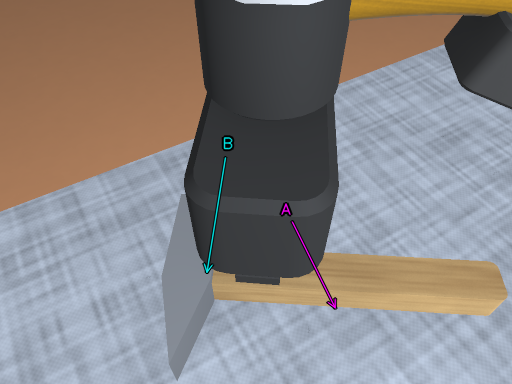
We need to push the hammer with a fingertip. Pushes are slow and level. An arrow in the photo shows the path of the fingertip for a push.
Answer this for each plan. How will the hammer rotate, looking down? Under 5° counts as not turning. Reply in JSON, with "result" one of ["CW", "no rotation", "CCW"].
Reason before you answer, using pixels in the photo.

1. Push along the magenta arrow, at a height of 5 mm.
Center of mass: [208, 265]
Path: [292, 221] to [335, 307]
Looking along the push, its line passes 58 mm left of the center of mass.
Pushing on the left turns it clockwise.
Answer: {"result": "CW"}
